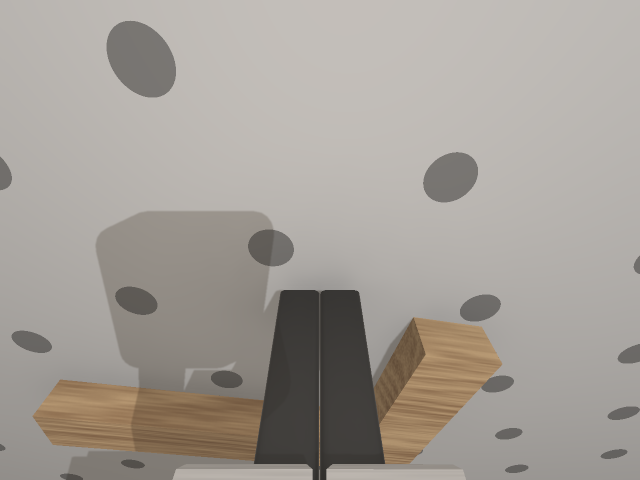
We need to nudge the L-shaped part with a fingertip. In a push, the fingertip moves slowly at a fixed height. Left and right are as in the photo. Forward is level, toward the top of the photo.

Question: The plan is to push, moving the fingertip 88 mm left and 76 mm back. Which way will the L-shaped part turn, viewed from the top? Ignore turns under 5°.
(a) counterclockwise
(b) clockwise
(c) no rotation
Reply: a
